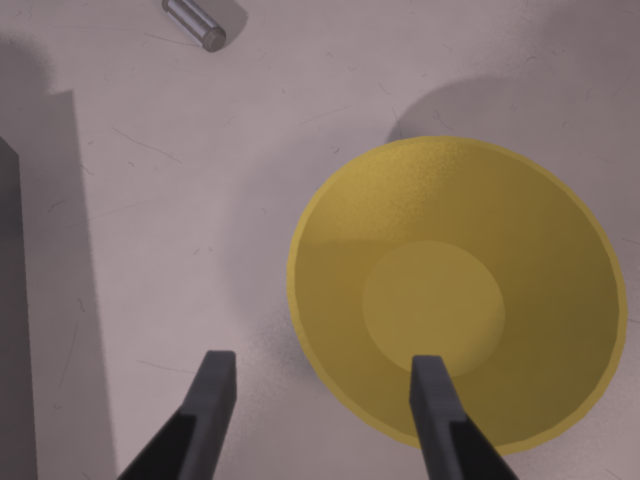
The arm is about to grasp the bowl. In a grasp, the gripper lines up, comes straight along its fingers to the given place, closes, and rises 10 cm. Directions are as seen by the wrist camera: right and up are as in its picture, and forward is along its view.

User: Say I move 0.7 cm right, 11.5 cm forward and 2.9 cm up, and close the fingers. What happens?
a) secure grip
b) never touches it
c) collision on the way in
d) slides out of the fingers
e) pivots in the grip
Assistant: b

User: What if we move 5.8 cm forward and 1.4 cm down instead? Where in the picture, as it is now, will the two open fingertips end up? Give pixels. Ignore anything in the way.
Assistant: [267, 371] and [379, 373]

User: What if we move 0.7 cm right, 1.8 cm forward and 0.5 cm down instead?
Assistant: [275, 376] and [424, 379]
